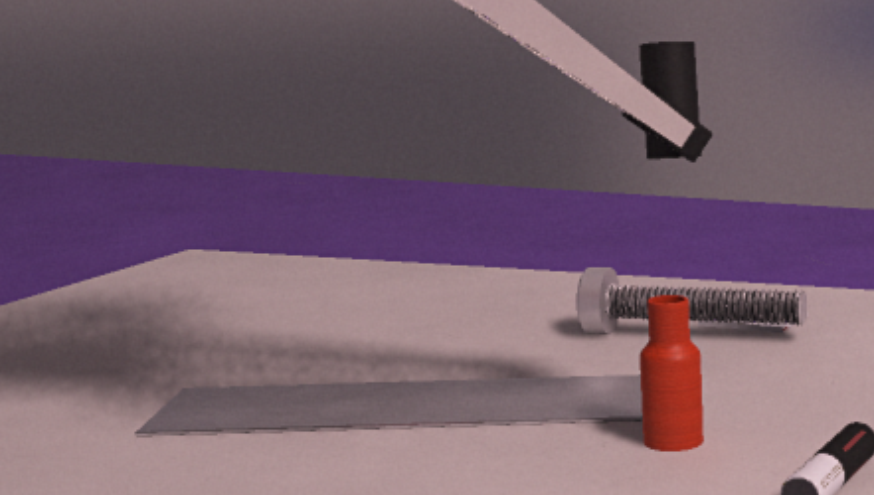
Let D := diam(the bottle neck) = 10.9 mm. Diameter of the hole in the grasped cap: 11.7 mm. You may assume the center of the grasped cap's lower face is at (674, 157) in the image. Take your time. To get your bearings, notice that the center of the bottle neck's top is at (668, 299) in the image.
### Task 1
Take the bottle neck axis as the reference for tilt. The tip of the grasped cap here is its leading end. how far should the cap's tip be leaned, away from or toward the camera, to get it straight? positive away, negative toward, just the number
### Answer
+9°
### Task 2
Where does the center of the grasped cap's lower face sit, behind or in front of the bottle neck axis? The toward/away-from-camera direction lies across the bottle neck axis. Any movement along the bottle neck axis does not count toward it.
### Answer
behind
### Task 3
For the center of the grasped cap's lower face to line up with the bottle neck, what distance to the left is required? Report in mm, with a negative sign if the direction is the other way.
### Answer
3.1
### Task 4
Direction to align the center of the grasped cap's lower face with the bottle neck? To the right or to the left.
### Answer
left
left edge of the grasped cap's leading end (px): (646, 159)
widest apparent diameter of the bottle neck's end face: 41 px
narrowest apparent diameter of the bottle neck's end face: 9 px
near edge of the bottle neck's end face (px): (668, 304)
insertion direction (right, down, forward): [0.01, 0.94, 0.34]
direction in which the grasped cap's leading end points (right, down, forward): [0.05, 0.98, 0.19]
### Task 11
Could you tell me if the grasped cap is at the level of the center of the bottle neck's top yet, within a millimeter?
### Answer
no
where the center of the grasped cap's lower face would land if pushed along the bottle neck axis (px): (679, 292)
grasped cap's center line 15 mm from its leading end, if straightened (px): (672, 99)
